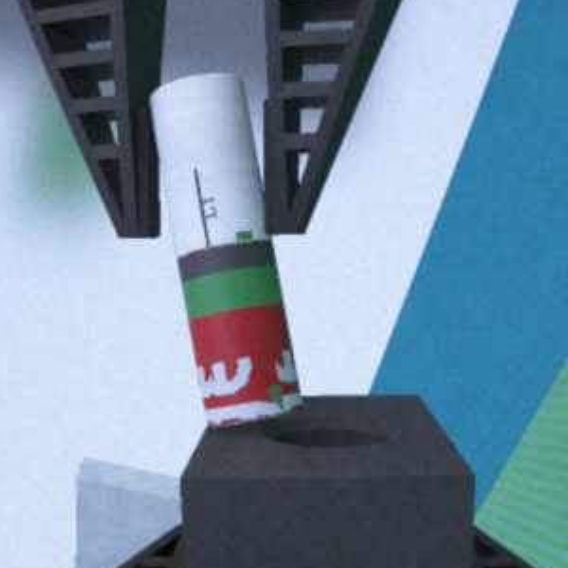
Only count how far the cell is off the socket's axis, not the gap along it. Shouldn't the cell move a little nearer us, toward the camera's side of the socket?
Yes
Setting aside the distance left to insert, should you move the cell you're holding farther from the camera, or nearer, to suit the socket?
Nearer
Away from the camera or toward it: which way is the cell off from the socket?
away
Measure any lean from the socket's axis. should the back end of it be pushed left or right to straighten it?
right
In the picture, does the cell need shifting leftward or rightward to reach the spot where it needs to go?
It needs shifting rightward.
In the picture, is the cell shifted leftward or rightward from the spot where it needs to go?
It's shifted leftward.
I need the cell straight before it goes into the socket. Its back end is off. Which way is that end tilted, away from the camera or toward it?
Away from the camera.
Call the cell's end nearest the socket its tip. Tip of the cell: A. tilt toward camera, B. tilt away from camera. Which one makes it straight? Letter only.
B
